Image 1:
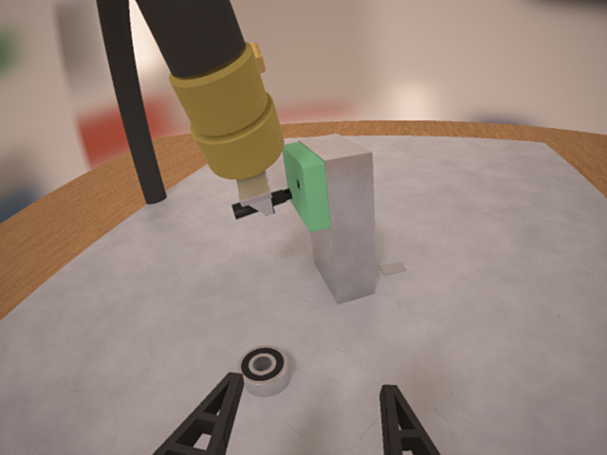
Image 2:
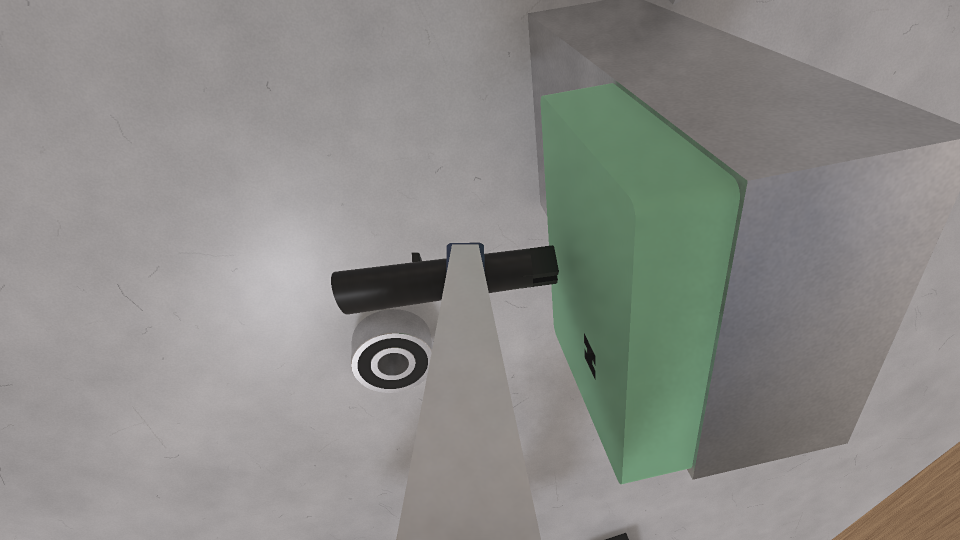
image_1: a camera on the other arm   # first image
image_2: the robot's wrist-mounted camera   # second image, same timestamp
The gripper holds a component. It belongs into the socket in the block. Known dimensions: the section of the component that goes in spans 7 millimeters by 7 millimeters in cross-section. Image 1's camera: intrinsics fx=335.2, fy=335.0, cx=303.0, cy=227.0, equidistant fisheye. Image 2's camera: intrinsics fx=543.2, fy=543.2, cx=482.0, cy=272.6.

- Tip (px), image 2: x=555, y=264

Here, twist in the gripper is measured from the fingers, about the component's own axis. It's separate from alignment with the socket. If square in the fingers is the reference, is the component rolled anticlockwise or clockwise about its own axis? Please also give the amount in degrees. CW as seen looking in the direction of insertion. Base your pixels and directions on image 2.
0.5 degrees clockwise
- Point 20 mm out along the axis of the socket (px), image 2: x=509, y=374

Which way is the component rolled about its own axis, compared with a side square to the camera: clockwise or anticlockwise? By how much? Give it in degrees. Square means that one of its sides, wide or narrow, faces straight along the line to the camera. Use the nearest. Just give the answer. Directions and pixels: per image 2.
25.4 degrees anticlockwise
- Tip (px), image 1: x=291, y=193
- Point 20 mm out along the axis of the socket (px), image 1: x=274, y=189
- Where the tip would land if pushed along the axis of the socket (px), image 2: x=570, y=261
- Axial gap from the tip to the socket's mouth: 3.6 mm

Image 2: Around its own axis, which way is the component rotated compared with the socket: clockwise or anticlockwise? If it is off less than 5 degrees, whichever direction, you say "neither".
Clockwise

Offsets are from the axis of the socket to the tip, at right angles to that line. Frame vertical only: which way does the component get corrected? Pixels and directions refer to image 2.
Toward the bottom

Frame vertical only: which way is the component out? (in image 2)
Toward the top
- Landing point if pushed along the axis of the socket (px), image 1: x=295, y=192
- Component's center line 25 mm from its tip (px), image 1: x=263, y=202
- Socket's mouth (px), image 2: x=589, y=356

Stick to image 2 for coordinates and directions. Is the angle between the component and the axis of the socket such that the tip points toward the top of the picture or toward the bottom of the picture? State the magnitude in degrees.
4.2 degrees down

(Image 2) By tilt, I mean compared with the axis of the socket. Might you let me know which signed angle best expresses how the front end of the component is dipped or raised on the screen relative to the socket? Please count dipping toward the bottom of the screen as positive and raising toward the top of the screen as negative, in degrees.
+4.2°
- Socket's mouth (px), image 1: x=298, y=184

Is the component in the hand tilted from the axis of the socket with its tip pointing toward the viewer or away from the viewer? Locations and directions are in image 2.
Toward

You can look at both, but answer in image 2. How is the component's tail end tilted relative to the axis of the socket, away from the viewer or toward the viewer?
Away
